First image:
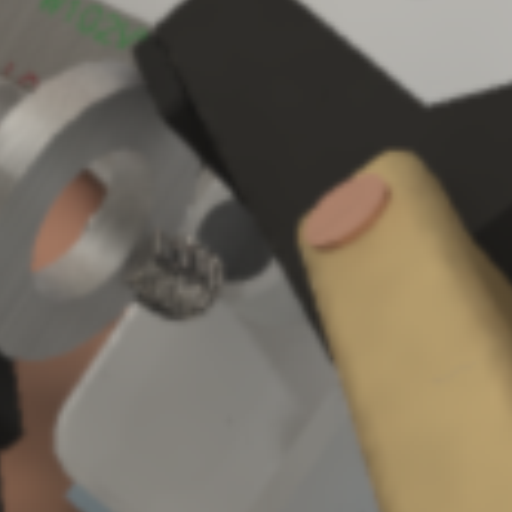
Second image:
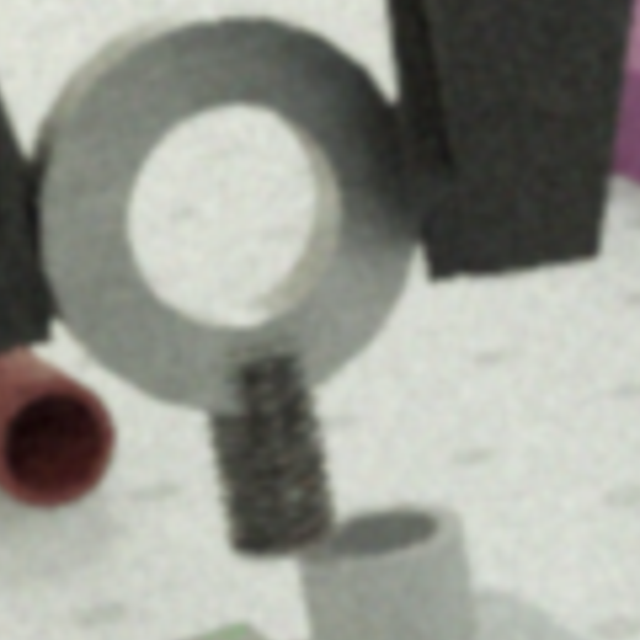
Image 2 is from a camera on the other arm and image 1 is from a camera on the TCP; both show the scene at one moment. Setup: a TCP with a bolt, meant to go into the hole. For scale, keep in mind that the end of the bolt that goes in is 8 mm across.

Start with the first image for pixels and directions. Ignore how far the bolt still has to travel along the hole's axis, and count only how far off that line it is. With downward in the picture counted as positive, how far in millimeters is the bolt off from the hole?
+4 mm
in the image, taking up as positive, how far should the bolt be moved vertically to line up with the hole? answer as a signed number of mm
+4 mm
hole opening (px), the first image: (236, 239)
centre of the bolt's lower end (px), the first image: (185, 283)
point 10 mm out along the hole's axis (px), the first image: (194, 208)
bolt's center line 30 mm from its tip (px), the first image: (33, 188)
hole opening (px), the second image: (377, 533)
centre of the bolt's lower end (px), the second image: (285, 541)
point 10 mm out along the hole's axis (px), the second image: (354, 394)
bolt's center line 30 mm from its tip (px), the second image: (204, 103)
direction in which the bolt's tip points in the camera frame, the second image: [0.13, 0.91, 0.40]
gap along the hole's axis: 1 mm
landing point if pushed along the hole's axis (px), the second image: (286, 550)
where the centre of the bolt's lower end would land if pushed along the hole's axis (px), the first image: (187, 284)
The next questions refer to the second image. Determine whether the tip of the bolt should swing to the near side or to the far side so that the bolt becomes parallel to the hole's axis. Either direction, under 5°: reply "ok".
ok
